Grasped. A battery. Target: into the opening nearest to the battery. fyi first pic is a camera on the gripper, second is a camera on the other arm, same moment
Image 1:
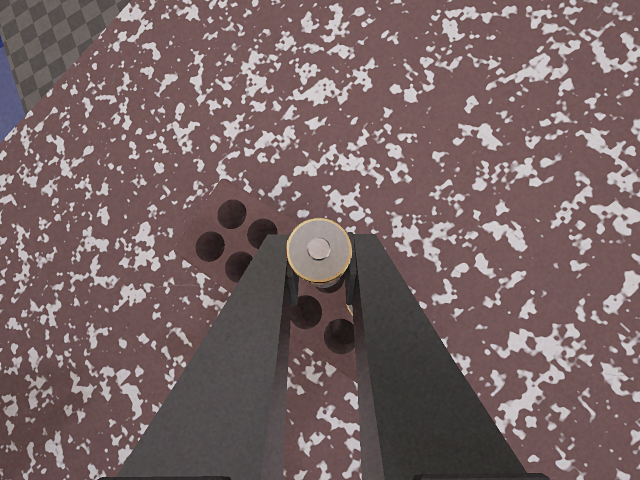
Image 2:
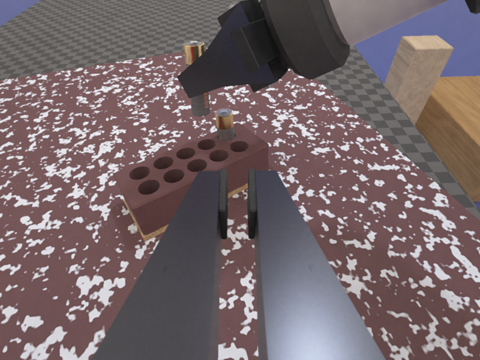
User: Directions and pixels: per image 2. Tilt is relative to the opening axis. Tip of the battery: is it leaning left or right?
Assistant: Left.
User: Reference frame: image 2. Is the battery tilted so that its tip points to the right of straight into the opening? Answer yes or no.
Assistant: no
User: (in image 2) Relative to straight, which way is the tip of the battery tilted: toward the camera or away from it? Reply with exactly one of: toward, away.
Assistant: toward
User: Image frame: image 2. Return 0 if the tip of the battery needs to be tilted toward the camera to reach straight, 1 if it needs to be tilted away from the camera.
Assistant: 1
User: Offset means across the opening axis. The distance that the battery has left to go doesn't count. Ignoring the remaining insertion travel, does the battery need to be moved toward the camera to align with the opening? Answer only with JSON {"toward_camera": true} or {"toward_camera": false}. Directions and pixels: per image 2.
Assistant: {"toward_camera": true}
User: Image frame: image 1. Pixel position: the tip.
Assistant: (323, 268)
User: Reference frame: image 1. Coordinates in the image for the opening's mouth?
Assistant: (328, 276)
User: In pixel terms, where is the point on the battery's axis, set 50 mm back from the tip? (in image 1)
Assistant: (318, 249)
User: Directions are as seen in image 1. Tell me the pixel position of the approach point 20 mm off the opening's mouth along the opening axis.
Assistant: (322, 273)
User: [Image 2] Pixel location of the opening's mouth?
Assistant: (206, 144)
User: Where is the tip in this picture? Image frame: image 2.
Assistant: (201, 112)
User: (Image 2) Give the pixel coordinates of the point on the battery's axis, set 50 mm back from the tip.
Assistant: (193, 43)
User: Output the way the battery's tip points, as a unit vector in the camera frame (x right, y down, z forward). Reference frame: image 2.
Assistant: [0.02, 0.80, 0.60]
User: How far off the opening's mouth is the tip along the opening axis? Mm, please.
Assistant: 28.7 mm
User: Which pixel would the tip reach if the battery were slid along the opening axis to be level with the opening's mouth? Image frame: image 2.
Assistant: (206, 143)
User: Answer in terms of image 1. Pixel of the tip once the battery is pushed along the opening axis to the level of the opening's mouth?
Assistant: (331, 273)
